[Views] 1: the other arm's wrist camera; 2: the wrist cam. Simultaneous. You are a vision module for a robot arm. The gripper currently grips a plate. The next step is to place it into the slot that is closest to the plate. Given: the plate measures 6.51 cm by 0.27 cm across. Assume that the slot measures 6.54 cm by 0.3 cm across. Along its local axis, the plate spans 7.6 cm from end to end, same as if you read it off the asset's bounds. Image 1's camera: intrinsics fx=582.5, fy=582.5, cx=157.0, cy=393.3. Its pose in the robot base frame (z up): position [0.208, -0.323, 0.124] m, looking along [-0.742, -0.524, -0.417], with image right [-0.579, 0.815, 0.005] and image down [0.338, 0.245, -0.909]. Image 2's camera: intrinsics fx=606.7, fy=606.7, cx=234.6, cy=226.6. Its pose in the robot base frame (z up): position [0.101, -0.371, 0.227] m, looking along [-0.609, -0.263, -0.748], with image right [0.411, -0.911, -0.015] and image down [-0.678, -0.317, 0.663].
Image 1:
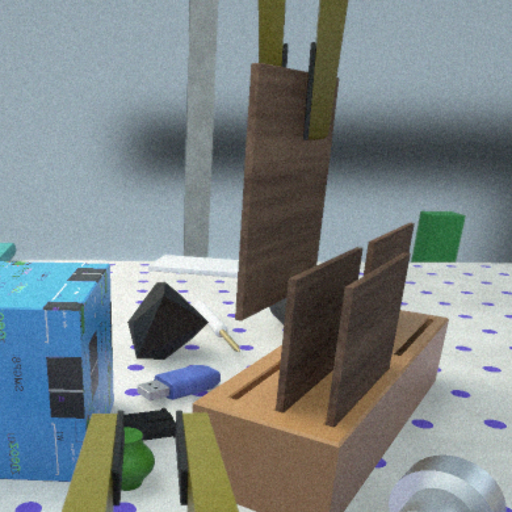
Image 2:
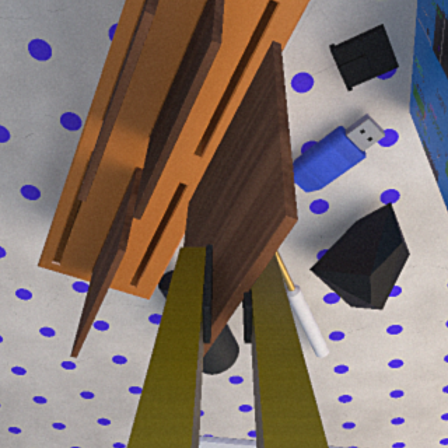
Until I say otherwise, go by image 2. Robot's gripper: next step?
It's lined up and straight, so slide it straight in.
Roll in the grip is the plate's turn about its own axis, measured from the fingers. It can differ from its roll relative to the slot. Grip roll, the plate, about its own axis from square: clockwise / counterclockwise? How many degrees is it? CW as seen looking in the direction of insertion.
clockwise, 24 deg
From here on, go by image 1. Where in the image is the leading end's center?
(279, 299)
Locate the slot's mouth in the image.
(272, 370)
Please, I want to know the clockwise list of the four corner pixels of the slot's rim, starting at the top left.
(229, 397), (301, 346), (307, 348), (236, 399)
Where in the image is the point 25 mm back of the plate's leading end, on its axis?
(285, 232)
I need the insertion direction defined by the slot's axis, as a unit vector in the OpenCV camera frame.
[-0.01, 0.91, 0.42]
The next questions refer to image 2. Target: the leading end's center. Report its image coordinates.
(230, 131)
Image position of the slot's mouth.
(231, 86)
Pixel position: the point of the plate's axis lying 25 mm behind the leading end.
(228, 179)
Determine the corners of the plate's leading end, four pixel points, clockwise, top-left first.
(272, 40), (280, 44), (195, 205), (188, 202)
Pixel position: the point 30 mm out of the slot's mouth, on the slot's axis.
(230, 133)
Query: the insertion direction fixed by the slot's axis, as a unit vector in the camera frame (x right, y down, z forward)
[0.01, -0.66, 0.75]
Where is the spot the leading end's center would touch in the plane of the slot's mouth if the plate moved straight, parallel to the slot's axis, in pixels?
(231, 86)
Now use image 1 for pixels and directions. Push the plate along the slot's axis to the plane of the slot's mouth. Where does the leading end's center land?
(272, 370)
